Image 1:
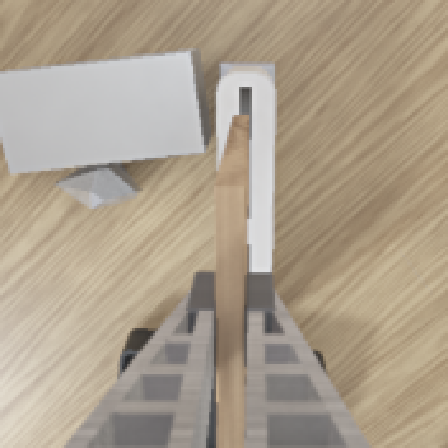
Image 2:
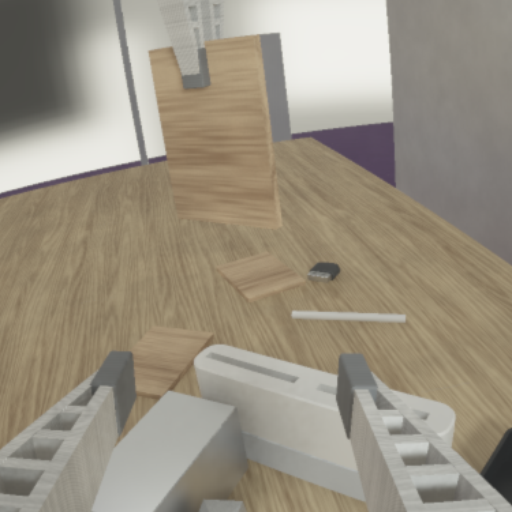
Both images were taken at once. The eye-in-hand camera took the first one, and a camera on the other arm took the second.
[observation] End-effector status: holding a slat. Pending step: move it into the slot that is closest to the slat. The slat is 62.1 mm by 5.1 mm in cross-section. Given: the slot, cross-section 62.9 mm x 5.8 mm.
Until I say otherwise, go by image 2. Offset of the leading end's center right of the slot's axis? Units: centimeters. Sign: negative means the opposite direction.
0.0
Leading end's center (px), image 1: [240, 210]
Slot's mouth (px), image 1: [245, 155]
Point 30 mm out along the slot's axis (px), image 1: [244, 169]
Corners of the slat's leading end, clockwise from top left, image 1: [233, 113], [249, 114], [248, 296], [233, 296]
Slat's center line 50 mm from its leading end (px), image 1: [236, 268]
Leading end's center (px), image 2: [227, 221]
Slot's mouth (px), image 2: [250, 366]
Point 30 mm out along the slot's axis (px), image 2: [243, 322]
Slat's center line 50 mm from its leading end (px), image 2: [212, 124]
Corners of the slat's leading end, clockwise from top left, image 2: [178, 218], [184, 215], [282, 226], [276, 229]
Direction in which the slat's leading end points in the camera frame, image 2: [0.12, 0.86, 0.50]
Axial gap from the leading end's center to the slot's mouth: 8.9 cm
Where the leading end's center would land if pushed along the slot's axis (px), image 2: [249, 367]
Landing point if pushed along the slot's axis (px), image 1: [244, 154]
